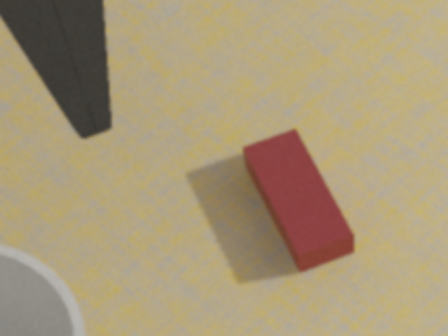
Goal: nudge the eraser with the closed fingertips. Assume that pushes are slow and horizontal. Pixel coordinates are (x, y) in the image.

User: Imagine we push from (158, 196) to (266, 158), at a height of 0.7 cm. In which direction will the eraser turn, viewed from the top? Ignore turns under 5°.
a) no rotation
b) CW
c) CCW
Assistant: b
